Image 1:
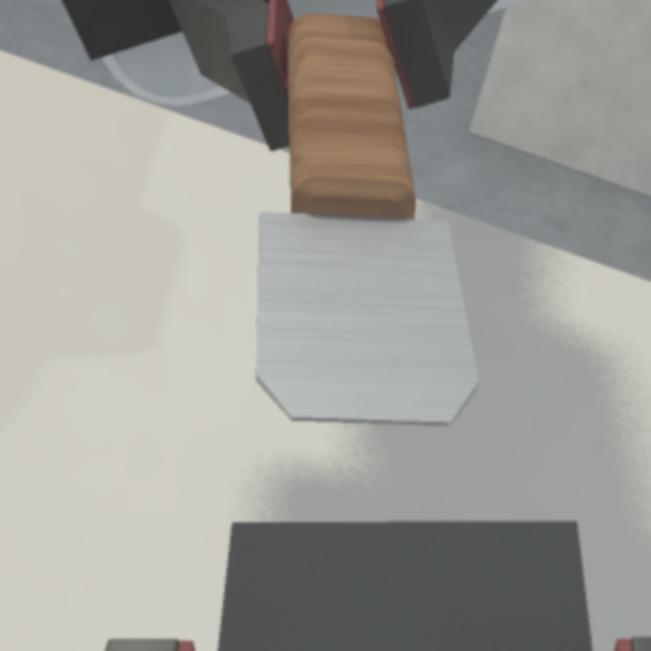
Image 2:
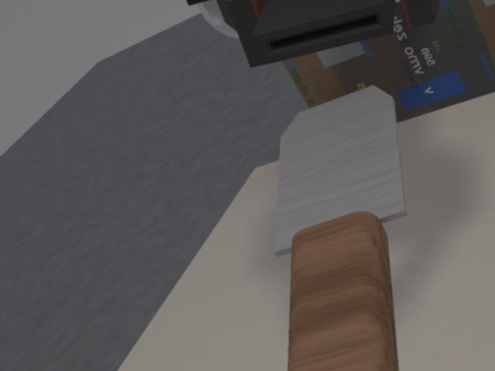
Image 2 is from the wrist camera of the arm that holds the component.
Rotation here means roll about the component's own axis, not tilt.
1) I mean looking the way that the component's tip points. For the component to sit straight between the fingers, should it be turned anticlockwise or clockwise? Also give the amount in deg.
clockwise, 22°
